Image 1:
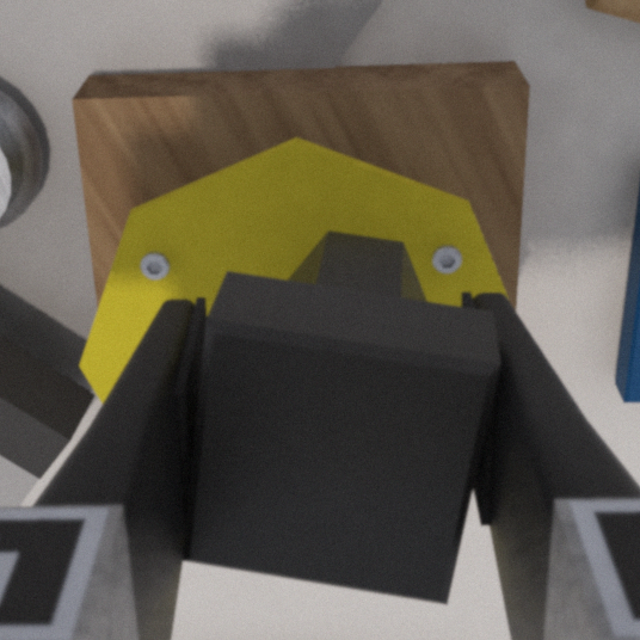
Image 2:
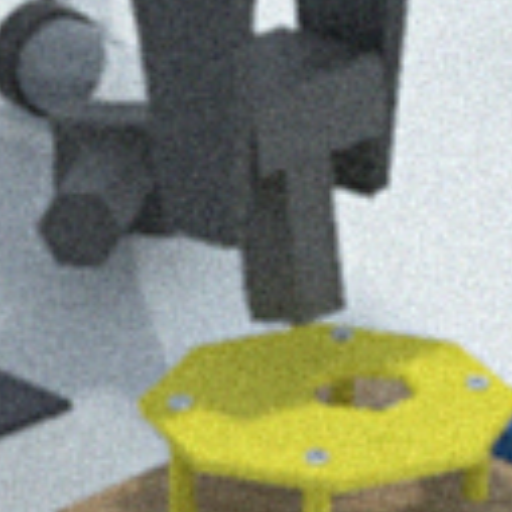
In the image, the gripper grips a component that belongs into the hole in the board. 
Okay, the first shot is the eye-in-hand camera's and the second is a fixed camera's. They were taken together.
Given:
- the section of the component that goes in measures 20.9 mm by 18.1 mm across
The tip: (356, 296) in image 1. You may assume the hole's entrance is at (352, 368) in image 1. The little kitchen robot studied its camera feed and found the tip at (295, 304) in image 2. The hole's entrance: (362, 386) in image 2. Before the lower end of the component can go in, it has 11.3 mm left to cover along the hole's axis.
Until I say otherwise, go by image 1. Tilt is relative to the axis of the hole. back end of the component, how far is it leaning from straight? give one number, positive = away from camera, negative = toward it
-3.4°
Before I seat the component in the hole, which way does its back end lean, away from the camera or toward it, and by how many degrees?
Toward the camera, by 3.4 degrees.
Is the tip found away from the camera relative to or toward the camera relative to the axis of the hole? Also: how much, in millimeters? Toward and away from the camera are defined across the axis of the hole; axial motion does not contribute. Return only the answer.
Toward, 17.6 mm
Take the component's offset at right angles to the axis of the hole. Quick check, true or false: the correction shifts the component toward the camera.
False
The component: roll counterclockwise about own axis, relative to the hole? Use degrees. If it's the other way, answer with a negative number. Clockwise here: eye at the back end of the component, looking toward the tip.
-8.8
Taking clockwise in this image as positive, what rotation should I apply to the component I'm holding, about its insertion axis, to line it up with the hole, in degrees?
-8.8°
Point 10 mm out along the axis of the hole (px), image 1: (353, 400)
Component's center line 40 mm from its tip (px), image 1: (337, 432)
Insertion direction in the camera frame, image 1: [0.03, -0.46, 0.89]
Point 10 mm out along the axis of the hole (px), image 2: (362, 336)
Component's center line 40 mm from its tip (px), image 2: (273, 105)
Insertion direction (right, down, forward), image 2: [0.02, 0.91, 0.41]
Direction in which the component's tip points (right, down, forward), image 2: [0.11, 0.90, 0.42]
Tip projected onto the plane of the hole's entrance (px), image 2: (295, 359)
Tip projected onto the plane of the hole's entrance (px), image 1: (354, 264)
